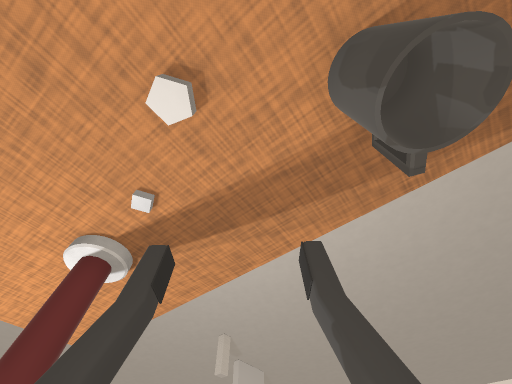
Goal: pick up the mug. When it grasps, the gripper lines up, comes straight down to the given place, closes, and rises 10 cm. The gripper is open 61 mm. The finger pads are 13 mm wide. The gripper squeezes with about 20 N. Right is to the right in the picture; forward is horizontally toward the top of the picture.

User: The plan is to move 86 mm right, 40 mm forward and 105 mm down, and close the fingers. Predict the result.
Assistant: It's held firmly, and lifts cleanly.

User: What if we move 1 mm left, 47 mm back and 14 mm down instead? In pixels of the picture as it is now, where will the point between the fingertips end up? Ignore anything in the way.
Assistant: [239, 284]

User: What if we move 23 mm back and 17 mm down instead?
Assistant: [239, 256]

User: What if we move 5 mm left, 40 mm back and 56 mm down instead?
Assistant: [235, 231]

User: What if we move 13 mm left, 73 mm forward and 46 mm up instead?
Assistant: [72, 144]
